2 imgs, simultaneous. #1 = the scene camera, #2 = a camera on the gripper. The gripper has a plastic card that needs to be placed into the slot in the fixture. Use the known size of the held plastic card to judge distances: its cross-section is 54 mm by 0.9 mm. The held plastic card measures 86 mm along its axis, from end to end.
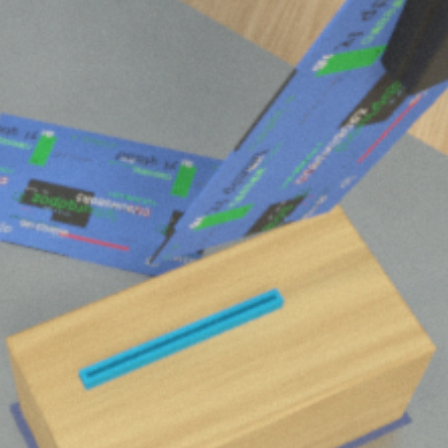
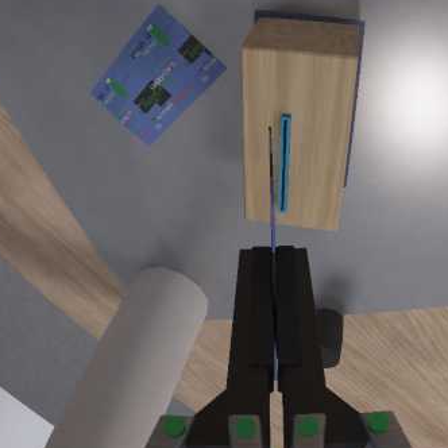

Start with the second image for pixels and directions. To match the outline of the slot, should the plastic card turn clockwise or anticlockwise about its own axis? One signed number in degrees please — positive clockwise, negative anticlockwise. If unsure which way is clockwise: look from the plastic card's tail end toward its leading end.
4

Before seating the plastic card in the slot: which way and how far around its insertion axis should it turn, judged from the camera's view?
clockwise 4°

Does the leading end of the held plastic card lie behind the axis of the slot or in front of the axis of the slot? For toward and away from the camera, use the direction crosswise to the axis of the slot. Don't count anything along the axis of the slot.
In front

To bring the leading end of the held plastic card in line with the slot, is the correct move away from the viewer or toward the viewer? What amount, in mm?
13.7 mm away

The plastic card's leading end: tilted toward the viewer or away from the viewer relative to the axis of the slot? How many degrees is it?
21 deg away

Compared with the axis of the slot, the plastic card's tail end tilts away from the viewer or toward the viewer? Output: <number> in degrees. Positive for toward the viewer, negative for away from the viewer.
21

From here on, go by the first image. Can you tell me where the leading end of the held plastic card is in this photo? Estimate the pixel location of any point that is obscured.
[243, 235]

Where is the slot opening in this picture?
[183, 334]

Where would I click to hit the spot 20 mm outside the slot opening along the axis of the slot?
[186, 293]

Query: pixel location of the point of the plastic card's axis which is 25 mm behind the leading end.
[296, 174]

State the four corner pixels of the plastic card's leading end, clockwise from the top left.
[153, 259], [322, 210], [324, 213], [155, 263]

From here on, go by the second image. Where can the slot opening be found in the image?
[283, 168]

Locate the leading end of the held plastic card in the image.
[271, 190]

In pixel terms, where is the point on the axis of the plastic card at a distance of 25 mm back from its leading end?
[271, 213]

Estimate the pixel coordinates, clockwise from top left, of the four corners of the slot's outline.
[283, 121], [286, 122], [283, 209], [280, 209]

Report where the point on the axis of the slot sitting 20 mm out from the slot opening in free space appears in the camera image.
[276, 193]

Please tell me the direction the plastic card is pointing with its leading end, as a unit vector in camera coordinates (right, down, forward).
[0.01, -0.32, 0.95]

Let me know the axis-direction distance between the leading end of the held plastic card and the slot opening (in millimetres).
35.8

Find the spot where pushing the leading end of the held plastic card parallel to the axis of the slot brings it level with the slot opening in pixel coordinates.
[284, 144]

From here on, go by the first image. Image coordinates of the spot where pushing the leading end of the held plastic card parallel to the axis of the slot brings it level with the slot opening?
[231, 314]

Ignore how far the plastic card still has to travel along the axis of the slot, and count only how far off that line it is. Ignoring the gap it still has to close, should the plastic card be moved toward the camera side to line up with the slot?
Yes

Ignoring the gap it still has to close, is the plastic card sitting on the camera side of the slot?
No
